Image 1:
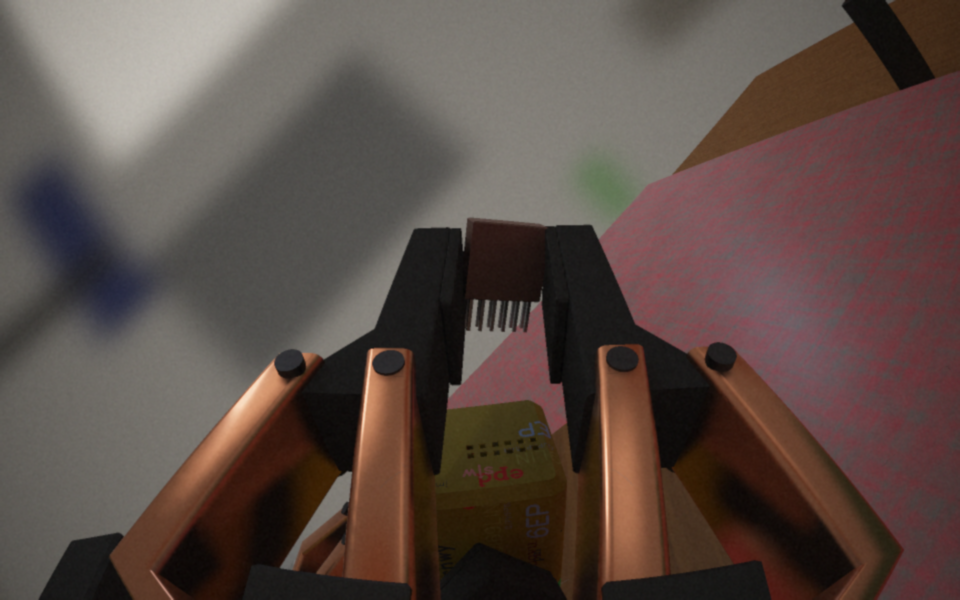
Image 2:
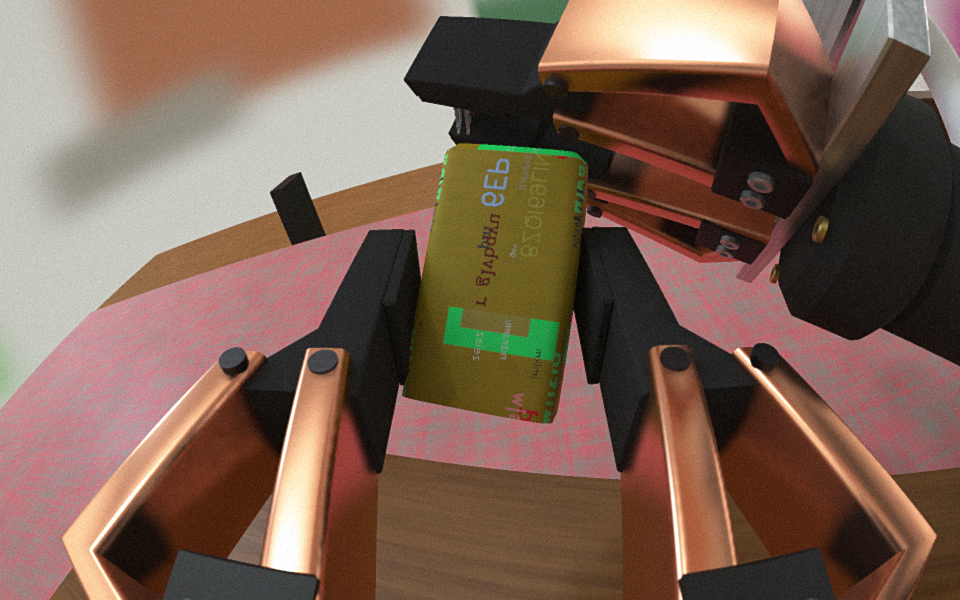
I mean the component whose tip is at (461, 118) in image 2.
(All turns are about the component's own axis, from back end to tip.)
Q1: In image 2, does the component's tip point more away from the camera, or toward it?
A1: Toward
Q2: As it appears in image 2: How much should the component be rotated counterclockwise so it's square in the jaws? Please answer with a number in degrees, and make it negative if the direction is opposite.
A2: 15.6
